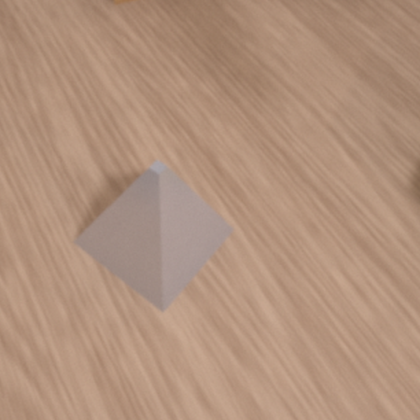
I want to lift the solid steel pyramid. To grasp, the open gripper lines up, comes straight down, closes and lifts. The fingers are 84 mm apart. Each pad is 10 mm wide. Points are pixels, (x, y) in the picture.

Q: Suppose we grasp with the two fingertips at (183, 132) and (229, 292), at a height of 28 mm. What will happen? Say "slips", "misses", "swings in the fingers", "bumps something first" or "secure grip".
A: slips
